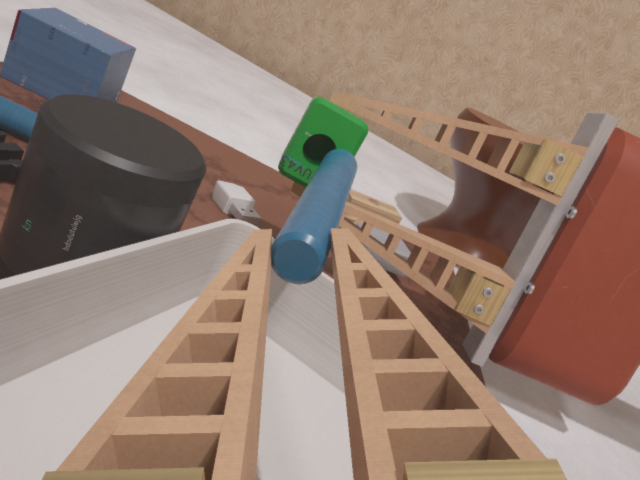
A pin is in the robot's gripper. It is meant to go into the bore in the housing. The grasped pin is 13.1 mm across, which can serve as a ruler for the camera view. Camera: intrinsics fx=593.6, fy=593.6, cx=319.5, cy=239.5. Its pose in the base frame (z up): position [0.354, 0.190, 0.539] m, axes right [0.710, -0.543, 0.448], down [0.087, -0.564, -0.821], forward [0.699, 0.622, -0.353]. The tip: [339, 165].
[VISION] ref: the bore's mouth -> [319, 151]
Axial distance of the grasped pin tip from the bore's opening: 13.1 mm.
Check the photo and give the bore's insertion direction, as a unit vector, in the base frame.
[0.64, 0.76, -0.14]

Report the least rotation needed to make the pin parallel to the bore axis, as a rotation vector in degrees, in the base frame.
[-7, 7, 5]

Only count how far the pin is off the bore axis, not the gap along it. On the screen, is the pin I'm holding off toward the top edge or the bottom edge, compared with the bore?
bottom

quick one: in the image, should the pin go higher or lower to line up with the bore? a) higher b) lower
a

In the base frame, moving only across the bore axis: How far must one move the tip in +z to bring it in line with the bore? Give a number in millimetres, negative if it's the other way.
0.3

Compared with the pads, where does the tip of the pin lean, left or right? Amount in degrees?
10° right

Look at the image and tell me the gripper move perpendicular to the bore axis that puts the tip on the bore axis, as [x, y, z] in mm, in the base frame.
[-6.3, 5.4, 0.3]

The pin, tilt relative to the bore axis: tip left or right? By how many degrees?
9° right

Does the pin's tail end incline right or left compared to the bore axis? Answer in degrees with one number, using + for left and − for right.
9

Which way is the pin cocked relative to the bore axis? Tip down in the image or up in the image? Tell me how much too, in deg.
6° up

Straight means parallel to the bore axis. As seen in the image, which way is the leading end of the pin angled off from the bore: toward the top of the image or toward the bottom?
top

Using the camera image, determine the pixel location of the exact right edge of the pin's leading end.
[353, 166]

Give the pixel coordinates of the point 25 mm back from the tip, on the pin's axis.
[331, 184]

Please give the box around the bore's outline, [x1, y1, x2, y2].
[302, 133, 336, 168]

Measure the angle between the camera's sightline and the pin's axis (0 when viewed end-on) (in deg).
15

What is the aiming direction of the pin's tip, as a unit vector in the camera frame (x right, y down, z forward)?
[0.14, -0.36, 0.92]

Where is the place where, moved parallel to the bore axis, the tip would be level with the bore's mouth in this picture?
[338, 161]
